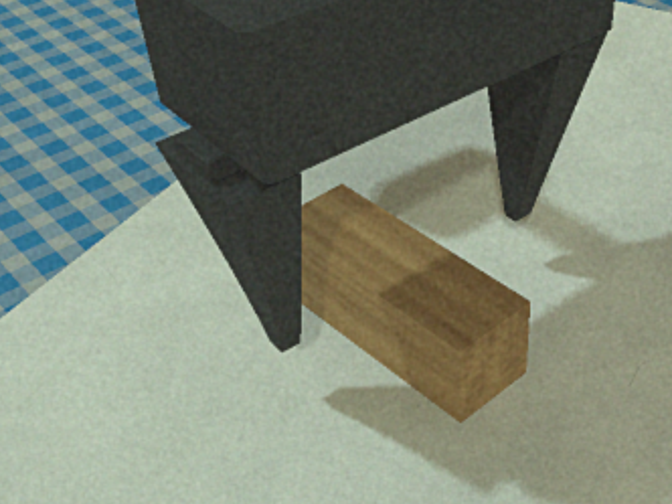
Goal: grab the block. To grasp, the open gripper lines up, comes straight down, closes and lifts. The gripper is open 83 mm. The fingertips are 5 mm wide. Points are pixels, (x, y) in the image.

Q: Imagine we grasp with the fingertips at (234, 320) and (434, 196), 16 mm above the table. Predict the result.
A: It's held firmly, and lifts cleanly.
